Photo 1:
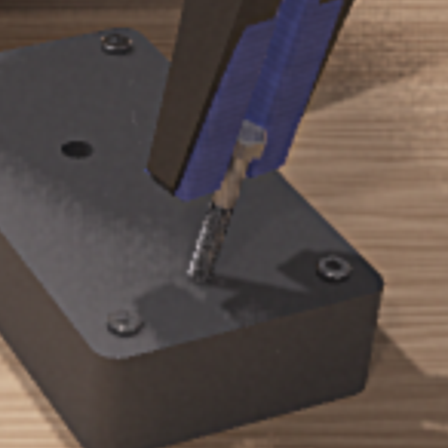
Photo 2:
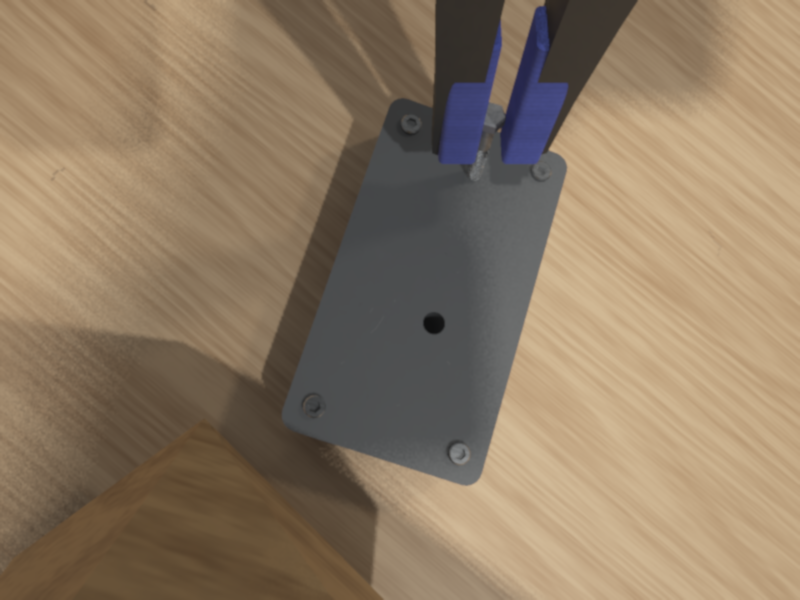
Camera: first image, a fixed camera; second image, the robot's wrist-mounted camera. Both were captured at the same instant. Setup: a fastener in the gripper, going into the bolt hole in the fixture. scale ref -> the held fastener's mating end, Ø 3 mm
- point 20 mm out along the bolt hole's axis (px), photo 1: [85, 18]
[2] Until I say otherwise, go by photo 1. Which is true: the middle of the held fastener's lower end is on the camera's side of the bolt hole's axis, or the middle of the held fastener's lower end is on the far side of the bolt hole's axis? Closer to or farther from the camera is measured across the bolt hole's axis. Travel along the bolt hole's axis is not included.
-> camera's side
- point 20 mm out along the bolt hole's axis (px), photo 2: [455, 308]
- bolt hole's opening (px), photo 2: [434, 323]
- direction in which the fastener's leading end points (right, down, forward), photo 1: [-0.15, 0.73, 0.66]
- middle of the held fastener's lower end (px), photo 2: [474, 174]
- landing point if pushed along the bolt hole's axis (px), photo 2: [473, 175]
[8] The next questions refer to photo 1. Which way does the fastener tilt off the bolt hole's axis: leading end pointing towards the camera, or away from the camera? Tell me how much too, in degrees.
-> away, 1°
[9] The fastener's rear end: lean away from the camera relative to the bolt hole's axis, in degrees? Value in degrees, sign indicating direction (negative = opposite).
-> -1
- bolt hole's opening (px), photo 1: [77, 149]
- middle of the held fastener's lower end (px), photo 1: [199, 275]
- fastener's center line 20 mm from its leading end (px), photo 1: [242, 143]
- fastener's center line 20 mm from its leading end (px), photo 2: [490, 119]
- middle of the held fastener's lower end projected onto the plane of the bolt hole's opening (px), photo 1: [199, 277]
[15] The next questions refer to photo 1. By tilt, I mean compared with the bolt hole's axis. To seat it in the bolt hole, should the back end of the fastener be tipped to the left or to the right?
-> left
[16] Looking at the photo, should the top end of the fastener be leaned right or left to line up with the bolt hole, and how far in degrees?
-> Left, 10°
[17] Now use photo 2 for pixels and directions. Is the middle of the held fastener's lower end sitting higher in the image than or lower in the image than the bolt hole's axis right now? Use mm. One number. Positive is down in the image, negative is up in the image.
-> -31.2
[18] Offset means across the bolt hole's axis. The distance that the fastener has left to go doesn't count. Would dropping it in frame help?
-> Yes
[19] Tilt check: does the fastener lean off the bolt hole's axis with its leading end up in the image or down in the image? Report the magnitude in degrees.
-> down, 8°
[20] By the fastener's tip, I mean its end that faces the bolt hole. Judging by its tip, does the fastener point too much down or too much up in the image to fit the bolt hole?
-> down
